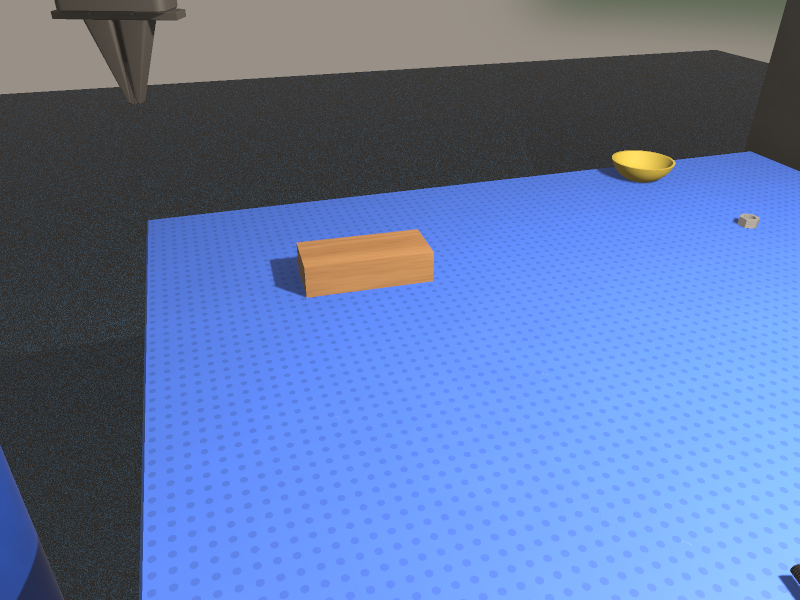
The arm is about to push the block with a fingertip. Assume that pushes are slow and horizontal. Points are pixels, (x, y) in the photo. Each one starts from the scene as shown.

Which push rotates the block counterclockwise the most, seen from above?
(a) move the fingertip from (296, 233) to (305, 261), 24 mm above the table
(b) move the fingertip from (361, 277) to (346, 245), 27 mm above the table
(a)
